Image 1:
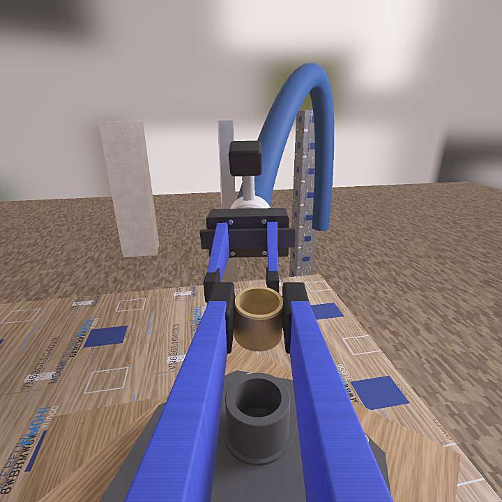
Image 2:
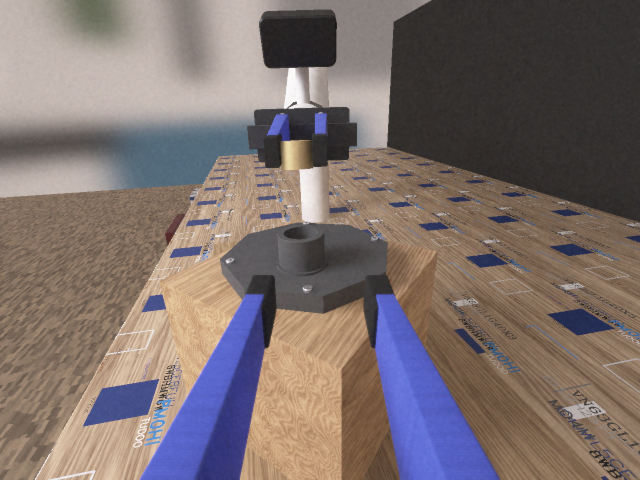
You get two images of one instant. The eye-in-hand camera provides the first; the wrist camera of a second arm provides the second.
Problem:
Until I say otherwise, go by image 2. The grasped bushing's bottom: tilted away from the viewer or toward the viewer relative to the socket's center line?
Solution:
toward
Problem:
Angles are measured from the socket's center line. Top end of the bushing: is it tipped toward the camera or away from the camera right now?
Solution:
away
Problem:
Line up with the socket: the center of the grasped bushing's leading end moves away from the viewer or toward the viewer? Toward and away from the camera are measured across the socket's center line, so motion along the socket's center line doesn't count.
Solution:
toward
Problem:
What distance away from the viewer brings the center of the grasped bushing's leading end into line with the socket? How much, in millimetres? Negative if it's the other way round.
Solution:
-5
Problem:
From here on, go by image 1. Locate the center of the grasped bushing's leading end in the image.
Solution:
(257, 332)
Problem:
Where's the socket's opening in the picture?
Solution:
(257, 396)
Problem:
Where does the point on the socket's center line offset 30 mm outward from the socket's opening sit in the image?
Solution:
(257, 346)
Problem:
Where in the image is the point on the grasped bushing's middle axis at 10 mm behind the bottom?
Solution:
(258, 314)
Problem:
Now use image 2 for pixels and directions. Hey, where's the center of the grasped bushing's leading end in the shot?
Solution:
(297, 168)
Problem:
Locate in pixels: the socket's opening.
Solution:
(300, 232)
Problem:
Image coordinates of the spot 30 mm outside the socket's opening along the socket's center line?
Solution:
(298, 188)
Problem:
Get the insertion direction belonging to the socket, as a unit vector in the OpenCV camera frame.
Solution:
[0.03, 0.92, 0.39]
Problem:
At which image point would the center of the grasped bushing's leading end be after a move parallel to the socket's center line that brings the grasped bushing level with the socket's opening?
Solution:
(300, 230)
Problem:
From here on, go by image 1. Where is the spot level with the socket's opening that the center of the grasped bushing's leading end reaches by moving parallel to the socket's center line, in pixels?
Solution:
(257, 405)
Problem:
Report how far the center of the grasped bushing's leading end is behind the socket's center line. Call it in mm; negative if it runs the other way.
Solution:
-5
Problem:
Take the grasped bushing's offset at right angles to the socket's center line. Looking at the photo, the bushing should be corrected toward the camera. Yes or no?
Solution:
No
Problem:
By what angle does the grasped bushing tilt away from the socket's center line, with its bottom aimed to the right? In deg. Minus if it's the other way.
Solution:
-1
